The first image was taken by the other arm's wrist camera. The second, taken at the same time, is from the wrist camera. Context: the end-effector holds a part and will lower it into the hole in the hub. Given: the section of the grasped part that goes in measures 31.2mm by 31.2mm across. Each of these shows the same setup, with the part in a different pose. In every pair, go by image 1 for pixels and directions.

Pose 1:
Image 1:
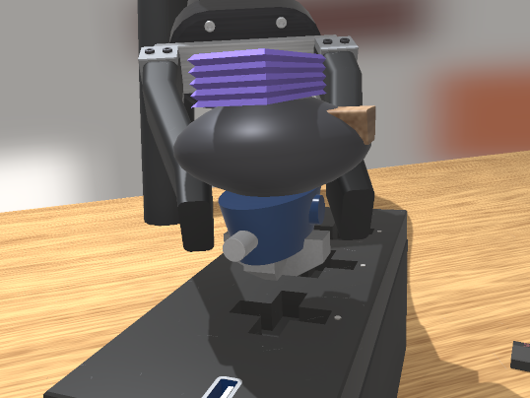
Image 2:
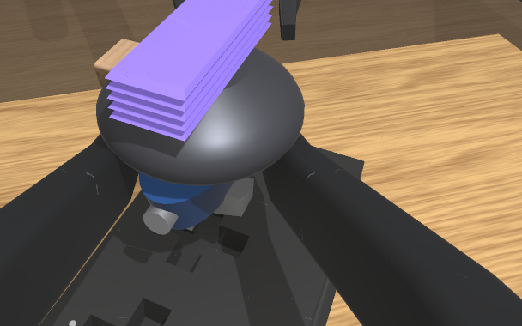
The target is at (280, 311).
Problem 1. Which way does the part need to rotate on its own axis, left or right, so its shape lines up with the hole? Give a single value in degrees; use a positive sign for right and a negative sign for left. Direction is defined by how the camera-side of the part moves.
0
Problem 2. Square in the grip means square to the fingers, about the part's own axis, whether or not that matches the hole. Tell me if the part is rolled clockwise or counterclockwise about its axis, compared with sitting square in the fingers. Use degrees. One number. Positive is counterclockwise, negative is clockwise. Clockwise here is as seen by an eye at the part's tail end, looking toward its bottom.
-25
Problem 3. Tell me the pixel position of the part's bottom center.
(278, 271)
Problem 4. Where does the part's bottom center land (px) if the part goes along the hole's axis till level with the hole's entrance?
(279, 311)
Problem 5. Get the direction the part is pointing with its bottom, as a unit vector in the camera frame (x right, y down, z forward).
[0.06, 0.97, 0.23]

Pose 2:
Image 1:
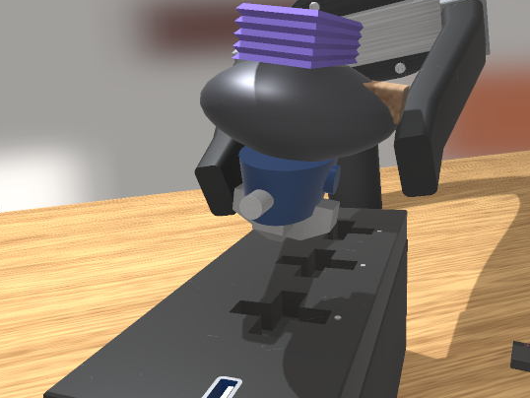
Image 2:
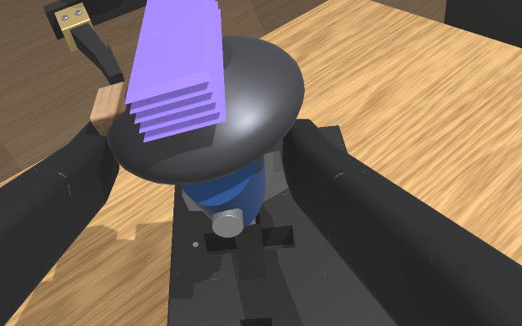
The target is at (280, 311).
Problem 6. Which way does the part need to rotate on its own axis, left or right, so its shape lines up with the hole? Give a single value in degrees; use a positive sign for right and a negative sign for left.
0
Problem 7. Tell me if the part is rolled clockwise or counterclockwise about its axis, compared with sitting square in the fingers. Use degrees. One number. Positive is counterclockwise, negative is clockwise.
-1
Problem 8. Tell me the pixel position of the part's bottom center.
(281, 233)
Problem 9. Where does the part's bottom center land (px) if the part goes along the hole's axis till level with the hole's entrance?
(285, 304)
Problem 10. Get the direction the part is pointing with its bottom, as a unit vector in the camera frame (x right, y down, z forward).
[-0.10, 0.94, 0.33]

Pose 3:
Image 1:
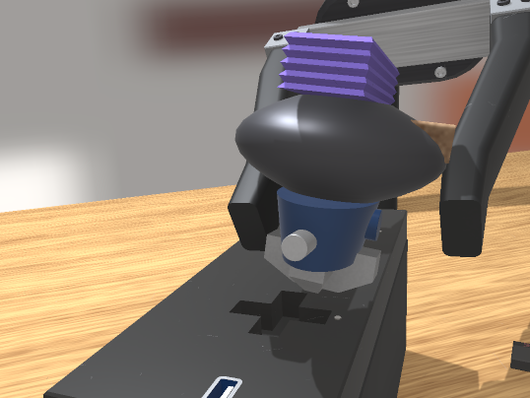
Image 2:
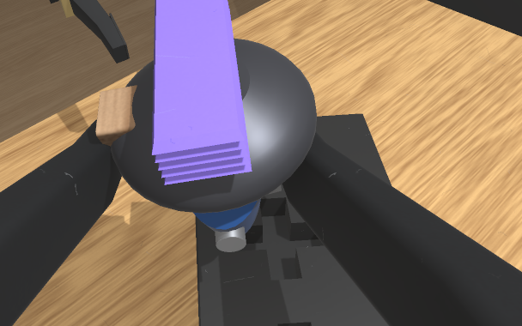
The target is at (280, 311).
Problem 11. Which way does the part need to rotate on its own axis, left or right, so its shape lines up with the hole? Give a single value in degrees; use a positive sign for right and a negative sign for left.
0
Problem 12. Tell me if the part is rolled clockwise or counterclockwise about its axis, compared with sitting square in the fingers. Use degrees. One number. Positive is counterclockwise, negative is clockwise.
3
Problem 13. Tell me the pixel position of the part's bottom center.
(317, 285)
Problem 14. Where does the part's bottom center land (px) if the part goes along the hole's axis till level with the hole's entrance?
(318, 327)
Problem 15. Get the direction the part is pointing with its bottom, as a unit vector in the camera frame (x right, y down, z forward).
[-0.12, 0.98, 0.18]

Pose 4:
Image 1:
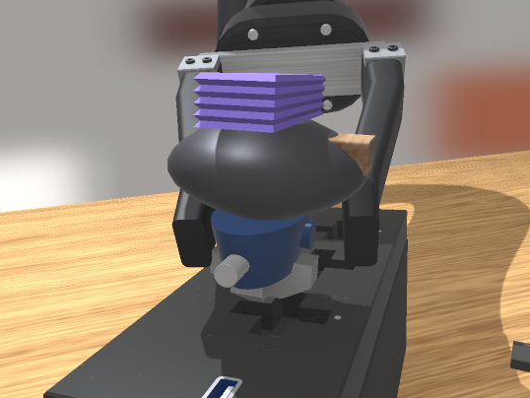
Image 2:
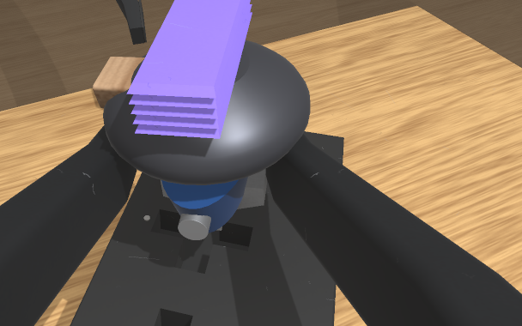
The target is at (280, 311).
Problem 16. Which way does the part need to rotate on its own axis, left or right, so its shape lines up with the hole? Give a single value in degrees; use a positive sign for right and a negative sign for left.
-3
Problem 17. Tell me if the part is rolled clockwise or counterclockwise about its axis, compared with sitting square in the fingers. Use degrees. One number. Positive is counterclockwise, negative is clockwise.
-11
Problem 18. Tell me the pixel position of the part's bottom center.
(262, 292)
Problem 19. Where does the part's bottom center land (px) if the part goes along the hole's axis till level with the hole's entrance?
(264, 316)
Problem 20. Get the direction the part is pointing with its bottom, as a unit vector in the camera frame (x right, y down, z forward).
[-0.03, 0.97, 0.26]

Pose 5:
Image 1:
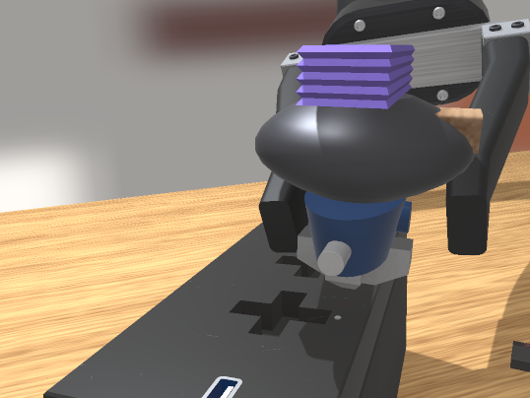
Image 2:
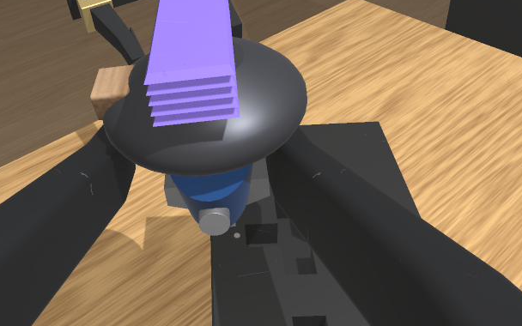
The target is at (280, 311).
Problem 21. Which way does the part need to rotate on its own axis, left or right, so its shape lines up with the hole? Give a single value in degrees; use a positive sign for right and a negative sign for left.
0
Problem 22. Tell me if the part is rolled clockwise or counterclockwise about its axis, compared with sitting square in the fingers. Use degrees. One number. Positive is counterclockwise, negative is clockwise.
0
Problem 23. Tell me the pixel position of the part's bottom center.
(352, 278)
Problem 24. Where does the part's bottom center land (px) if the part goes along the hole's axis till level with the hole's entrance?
(353, 321)
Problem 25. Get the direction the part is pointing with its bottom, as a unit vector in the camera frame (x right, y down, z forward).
[0.00, 0.95, 0.30]

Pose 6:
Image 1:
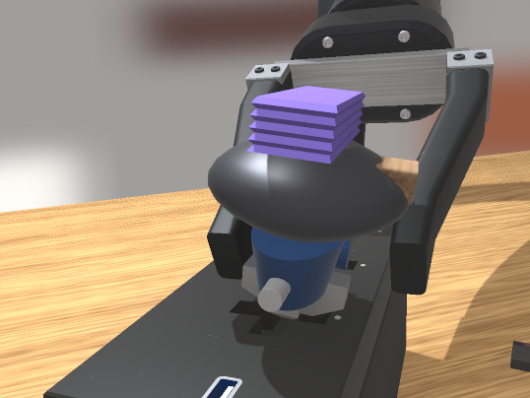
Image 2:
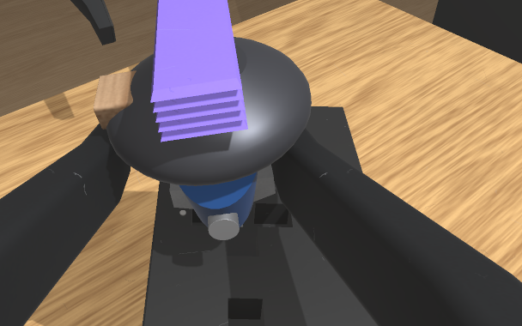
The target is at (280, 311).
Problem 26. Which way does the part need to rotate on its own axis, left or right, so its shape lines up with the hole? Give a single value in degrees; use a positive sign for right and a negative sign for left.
-4
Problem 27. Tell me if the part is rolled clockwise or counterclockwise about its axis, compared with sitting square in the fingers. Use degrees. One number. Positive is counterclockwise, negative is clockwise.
2
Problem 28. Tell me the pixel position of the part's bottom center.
(292, 308)
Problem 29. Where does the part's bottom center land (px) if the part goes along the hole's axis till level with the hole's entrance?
(292, 316)
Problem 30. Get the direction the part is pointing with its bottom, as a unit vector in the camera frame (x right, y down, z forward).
[-0.09, 0.95, 0.29]
